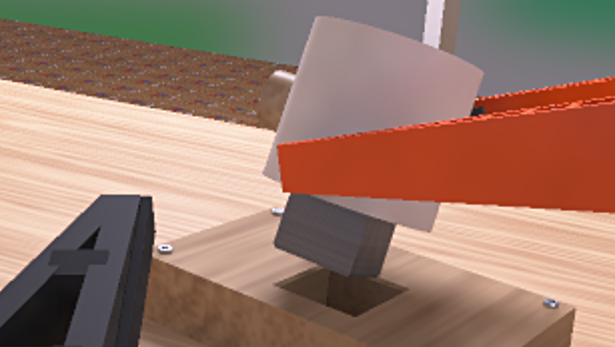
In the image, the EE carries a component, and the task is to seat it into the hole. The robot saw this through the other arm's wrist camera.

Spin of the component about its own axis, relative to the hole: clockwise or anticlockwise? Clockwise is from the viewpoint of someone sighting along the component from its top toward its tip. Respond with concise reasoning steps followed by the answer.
Across its tip, its midline runs from [291, 248] to [362, 277]
Matched to the hole, that would run from [294, 249] to [359, 277]
So it's rolled about 9° anticlockwise
So: Anticlockwise
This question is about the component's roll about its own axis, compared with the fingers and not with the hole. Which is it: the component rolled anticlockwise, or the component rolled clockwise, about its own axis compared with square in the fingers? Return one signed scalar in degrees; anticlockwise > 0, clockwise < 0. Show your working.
Across its tip, its midline runs from [291, 248] to [362, 277]
Square in the fingers, that would run from [291, 248] to [362, 277]
So it's rolled about 0°
So: 0
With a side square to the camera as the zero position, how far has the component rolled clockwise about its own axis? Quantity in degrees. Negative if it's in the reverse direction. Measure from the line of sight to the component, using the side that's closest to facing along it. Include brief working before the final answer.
Across its tip, its midline runs from [291, 248] to [362, 277]
Square to the camera, that would run from [287, 249] to [364, 276]
So it's rolled about 21° clockwise
So: +21
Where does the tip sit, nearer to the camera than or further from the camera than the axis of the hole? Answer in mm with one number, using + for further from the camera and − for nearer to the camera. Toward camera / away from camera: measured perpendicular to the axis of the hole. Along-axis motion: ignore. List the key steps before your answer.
Tip at [326, 262], hole at [341, 286]
Gap along the axis ≈ 5.6 mm
Pushed straight in, it lands at [324, 281]
Its miss has a component of 3.6 px further from the camera
Scale that way ≈ 1.35 px/mm
Offset = 3.6 / 1.35 = 2.7 mm
So: +2.7
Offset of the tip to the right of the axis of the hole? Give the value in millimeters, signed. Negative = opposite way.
-5.1
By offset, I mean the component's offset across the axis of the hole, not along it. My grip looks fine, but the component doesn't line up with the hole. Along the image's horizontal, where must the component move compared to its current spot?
To the right of it.
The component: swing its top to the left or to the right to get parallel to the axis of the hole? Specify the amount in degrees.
13° left
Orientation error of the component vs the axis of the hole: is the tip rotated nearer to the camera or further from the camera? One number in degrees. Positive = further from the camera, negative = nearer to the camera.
-15
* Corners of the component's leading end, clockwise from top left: [274, 247], [307, 250], [375, 277], [347, 277]
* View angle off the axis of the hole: 68°
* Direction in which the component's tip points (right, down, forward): [-0.32, 0.95, -0.05]
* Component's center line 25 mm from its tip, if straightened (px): [334, 178]
